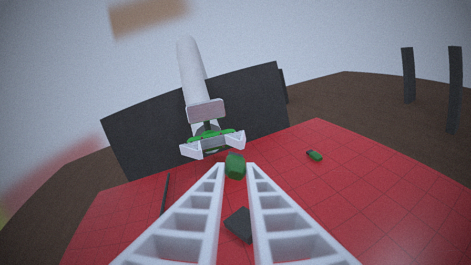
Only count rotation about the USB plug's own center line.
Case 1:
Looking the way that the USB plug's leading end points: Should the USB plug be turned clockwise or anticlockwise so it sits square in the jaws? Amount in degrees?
anticlockwise, 16°
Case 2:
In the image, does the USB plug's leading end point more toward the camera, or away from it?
away
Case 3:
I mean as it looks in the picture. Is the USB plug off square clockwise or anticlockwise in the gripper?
clockwise
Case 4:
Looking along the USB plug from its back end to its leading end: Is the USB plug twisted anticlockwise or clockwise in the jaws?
clockwise
